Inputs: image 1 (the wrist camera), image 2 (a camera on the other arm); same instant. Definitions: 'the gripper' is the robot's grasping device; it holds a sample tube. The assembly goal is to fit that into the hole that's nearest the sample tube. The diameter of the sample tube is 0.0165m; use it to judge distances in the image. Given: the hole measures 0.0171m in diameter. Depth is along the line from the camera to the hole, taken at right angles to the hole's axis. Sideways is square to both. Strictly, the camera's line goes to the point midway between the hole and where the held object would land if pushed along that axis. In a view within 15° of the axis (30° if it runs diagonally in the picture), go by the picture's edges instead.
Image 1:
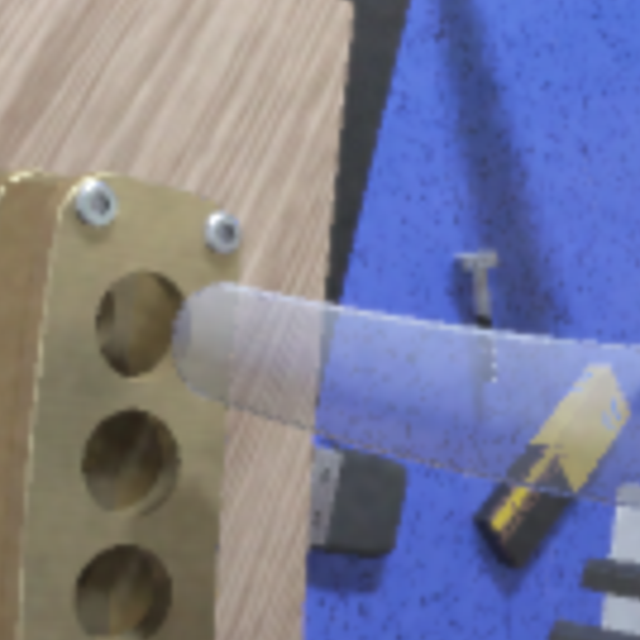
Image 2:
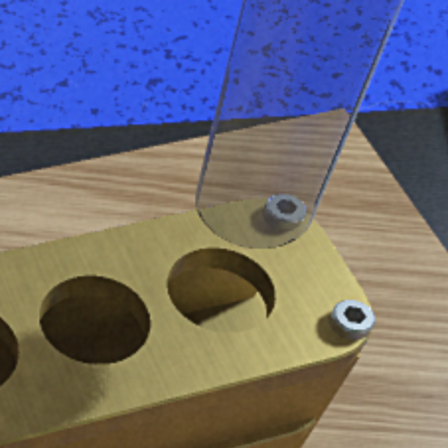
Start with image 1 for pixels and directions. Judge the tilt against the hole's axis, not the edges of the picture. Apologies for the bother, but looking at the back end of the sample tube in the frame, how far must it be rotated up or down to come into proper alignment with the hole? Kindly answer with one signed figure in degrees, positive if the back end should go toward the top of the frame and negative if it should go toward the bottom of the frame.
+4°
